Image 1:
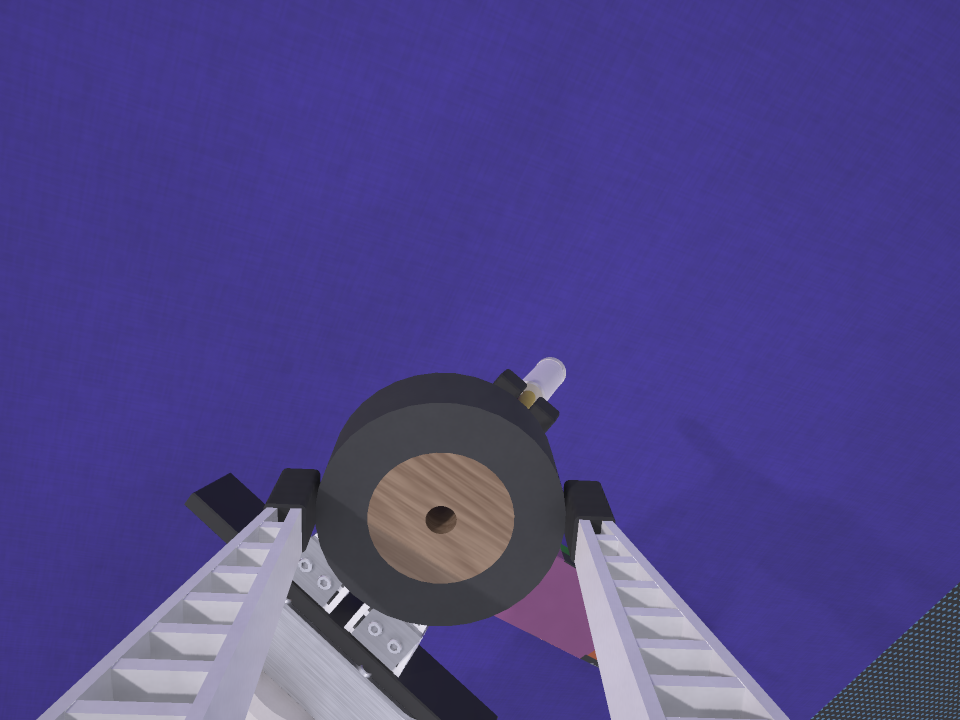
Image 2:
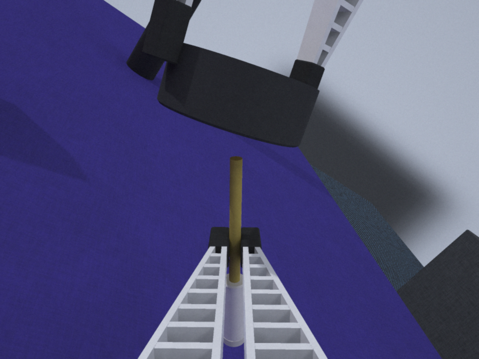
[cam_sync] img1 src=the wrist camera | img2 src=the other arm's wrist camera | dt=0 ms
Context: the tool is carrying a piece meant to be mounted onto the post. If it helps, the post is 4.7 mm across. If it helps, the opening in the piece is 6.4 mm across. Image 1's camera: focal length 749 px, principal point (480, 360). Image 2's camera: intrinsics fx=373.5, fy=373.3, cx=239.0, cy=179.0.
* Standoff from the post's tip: 14 mm
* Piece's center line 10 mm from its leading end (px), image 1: (442, 498)

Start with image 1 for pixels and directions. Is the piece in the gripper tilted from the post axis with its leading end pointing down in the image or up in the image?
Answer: Up

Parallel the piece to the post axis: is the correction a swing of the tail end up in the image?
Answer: Yes

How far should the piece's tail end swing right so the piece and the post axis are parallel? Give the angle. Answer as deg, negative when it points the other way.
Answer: -18.9
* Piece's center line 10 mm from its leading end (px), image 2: (238, 94)
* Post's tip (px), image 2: (236, 158)
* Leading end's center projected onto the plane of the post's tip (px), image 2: (228, 159)

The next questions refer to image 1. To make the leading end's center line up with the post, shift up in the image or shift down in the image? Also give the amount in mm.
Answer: 0 mm

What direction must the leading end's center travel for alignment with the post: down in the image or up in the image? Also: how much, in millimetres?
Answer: 0 mm
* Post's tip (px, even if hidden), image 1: (474, 458)
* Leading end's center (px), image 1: (443, 477)
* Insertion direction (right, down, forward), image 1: [0.30, -0.23, 0.93]
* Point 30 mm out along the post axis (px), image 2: (237, 74)
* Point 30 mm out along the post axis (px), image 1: (430, 508)
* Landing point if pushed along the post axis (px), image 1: (462, 456)
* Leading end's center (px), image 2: (229, 122)

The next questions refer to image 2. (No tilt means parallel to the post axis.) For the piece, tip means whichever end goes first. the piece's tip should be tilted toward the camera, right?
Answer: no

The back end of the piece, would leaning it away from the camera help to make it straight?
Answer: No

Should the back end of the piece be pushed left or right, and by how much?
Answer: Left, 17.2°

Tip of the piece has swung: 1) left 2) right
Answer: 1
